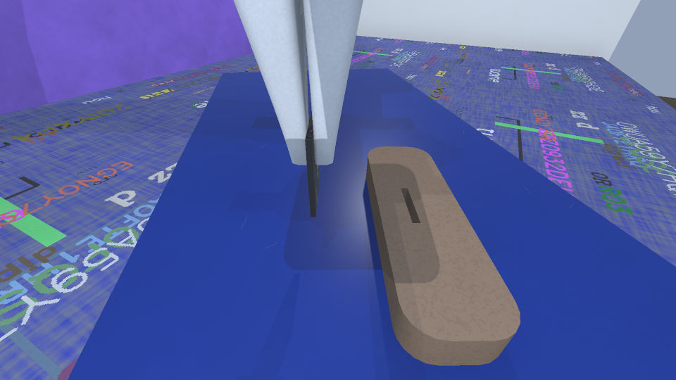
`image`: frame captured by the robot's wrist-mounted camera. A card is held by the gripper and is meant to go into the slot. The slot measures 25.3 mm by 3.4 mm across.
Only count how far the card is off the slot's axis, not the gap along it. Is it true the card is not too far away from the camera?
Yes
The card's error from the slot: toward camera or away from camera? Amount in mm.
Toward camera, 14 mm.
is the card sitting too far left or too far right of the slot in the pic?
too far left
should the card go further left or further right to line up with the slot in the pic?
further right
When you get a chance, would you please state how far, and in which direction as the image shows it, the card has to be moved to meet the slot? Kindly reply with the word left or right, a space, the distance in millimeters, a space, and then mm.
right 41 mm
